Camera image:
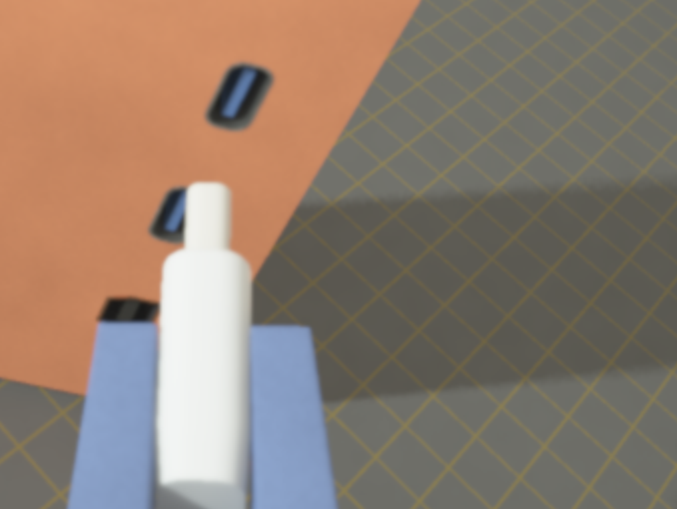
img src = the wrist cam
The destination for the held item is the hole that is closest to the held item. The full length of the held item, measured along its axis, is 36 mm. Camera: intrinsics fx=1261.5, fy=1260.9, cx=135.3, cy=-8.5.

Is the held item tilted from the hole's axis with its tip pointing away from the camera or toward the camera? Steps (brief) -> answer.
If it were straight, the held item would be seen about 50° from end-on
It's seen about 52° from end-on
Its tail end leans 52 - 50 = 2° away from the camera, so its tip points toward the camera
Answer: toward
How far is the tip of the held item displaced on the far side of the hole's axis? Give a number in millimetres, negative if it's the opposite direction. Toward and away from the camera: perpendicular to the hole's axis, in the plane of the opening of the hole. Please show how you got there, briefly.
Tip at (209, 211), hole at (238, 97)
Gap along the axis ≈ 22.0 mm
Pushed straight in, it lands at (209, 83)
Its miss has a component of 14.6 px toward the camera
Scale that way ≈ 5.36 px/mm
Offset = 14.6 / 5.36 = 2.7 mm
Answer: -2.7
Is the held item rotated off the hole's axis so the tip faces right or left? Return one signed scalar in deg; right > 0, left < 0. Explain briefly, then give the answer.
Tip at (209, 211)
30 mm back along its center line: (202, 448)
If it were straight, that would be at (208, 442)
The difference has a component of 6.0 px left
At about 9.86 px/mm, that's 6.0 / 9.86 = 0.6 mm
Its tail end leans asin(0.6 / 30) = 1° that way, so its tip points right
Answer: +1
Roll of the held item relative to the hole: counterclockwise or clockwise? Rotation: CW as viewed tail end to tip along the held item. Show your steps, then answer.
Across its tip, its midline runs from (188, 211) to (230, 212)
Matched to the hole, that would run from (189, 207) to (229, 216)
So it's rolled about 19° counterclockwise
Answer: counterclockwise
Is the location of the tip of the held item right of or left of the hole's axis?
left
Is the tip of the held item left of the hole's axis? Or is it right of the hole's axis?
left
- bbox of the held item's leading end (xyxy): [187, 181, 230, 240]
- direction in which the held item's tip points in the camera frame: [0.07, -0.68, 0.73]
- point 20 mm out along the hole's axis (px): (241, 213)
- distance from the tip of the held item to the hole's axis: 4.7 mm
